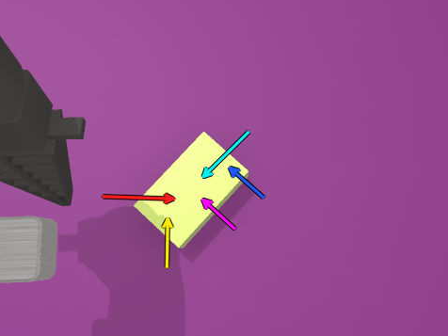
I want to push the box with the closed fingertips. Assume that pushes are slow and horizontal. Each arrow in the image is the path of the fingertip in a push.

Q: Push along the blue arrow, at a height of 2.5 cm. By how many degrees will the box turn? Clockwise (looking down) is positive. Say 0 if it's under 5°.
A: -22
